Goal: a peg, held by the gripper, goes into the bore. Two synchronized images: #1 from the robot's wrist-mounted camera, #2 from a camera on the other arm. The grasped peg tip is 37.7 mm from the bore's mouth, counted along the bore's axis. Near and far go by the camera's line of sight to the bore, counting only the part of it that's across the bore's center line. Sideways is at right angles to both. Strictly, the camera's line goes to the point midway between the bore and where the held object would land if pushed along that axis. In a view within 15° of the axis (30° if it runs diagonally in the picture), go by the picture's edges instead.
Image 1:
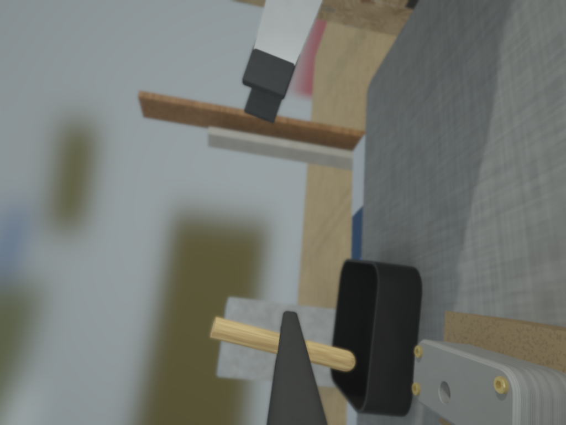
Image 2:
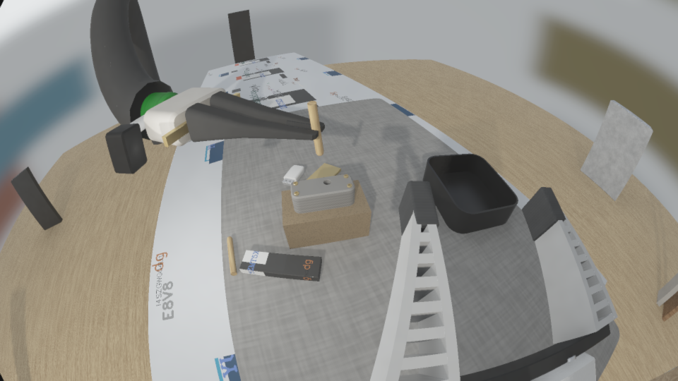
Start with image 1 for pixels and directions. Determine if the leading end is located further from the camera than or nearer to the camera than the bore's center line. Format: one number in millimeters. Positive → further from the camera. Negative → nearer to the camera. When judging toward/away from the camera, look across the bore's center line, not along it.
-6.8
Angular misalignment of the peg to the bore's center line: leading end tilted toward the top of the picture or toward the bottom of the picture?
Down
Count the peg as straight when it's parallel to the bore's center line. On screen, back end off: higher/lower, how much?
Higher, 7°
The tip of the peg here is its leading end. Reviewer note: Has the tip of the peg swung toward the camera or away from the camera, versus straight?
The tip has swung 6° away from the camera.
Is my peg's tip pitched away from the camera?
Yes.
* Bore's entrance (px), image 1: [444, 392]
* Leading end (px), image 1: [354, 362]
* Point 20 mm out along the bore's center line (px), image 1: [393, 387]
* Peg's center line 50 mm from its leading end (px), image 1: [215, 328]
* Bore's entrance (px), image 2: [327, 182]
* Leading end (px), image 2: [320, 154]
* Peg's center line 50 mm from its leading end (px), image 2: [312, 104]
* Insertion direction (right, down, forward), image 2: [0.02, 0.75, 0.66]
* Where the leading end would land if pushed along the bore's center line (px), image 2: [323, 188]
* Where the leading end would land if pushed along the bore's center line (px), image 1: [453, 372]
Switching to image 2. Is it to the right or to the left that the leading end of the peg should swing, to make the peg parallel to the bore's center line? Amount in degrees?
Left, 3°
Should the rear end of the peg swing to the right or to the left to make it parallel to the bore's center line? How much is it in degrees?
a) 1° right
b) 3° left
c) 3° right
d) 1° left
c
